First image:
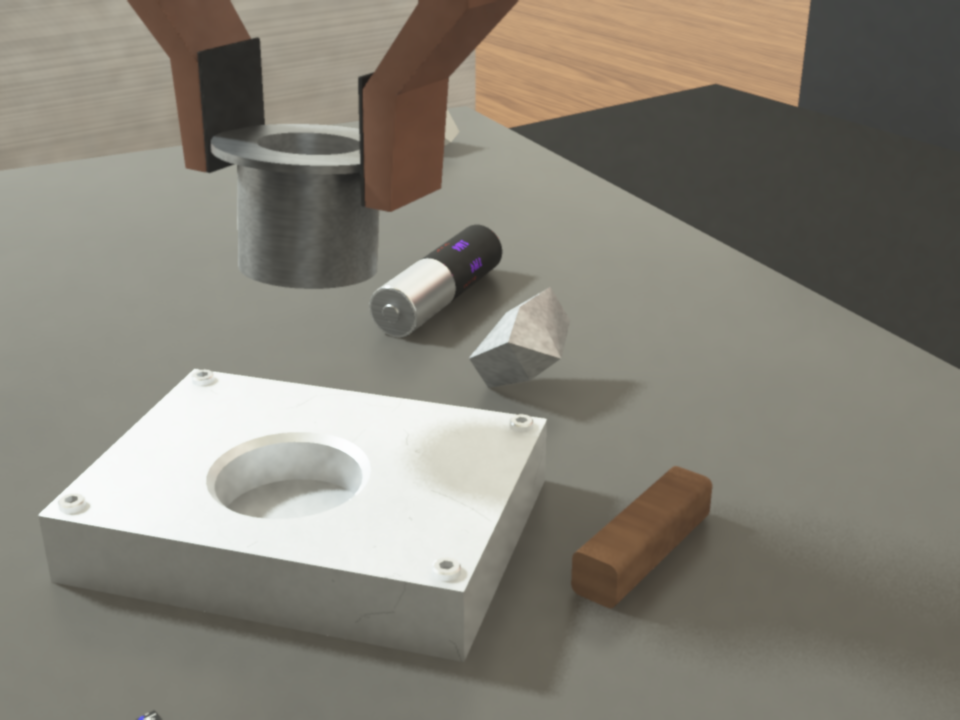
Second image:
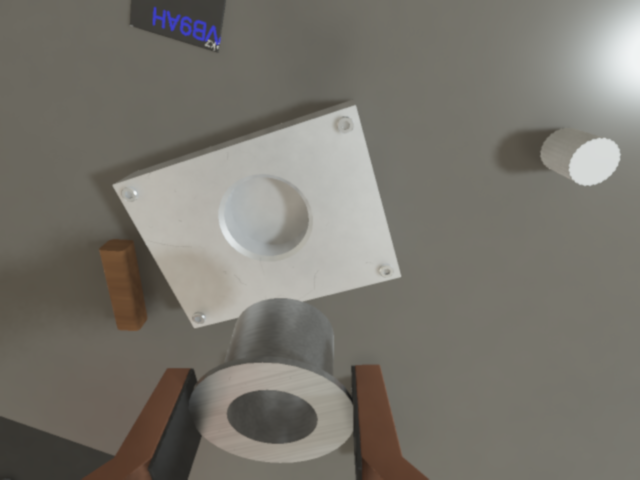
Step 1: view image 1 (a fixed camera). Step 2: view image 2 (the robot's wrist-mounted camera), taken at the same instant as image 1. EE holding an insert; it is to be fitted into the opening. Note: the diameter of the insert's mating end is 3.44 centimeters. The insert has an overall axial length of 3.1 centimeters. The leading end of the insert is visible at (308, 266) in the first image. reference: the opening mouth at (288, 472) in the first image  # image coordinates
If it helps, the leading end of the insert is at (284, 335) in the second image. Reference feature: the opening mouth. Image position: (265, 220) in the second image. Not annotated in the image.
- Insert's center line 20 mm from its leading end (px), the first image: (309, 188)
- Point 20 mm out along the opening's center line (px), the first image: (282, 401)
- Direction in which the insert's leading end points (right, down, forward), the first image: [-0.06, 0.93, 0.37]
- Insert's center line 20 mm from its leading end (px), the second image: (277, 384)
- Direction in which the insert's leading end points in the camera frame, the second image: [0.03, -0.54, 0.84]
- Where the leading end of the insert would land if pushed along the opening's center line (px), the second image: (295, 271)
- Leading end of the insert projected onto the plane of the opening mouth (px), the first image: (318, 417)
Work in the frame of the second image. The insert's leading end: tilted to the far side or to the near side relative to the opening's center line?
Near side
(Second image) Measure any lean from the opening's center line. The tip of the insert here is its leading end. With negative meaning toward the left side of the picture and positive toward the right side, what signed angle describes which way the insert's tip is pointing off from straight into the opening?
-1.9°
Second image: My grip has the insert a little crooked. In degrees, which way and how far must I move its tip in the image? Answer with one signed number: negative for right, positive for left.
-1.9°
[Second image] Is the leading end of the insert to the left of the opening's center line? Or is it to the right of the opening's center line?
Right
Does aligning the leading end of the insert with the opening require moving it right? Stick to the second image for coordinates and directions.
No
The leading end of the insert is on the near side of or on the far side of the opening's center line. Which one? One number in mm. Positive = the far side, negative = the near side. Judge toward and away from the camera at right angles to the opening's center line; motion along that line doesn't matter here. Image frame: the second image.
20.8
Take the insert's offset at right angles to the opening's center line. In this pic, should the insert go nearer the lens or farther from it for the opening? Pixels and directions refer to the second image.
Nearer
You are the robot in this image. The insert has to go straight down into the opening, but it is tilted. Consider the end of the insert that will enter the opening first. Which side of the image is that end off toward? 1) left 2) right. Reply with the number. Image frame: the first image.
1
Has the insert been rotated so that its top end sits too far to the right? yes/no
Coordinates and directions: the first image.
yes
